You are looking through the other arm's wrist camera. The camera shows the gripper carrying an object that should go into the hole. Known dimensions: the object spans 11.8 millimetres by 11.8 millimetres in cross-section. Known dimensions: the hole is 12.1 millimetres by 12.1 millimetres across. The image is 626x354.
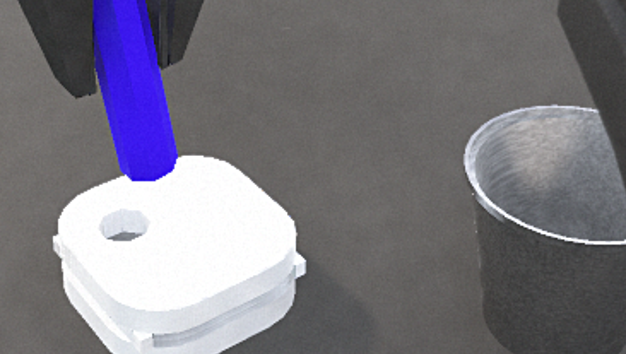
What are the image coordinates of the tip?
[149, 164]

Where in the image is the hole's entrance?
[124, 225]

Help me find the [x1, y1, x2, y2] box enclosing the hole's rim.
[97, 208, 150, 241]

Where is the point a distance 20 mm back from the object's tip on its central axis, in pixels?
[133, 91]

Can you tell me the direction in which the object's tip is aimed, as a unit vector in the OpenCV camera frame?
[0.09, 0.83, 0.54]

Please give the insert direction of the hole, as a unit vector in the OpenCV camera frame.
[-0.03, 0.88, 0.48]

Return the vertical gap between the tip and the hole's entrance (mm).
29

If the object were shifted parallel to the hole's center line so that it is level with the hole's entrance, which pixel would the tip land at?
[155, 264]

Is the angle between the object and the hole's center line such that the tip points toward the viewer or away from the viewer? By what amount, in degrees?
3° away

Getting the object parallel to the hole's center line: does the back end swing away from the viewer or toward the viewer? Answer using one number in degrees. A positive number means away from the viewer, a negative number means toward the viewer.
3

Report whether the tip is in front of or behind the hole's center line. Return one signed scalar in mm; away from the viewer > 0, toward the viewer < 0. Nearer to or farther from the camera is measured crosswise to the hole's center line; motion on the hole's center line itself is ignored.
-15

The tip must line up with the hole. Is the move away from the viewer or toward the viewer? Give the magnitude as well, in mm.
15 mm away

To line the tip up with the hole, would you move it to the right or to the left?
Left

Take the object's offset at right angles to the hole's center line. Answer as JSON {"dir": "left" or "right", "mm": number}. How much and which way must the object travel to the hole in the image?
{"dir": "left", "mm": 7}

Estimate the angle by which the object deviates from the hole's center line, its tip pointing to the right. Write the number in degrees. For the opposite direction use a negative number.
8

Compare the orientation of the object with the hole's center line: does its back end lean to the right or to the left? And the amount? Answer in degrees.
8° left

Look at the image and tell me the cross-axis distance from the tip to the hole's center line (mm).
17
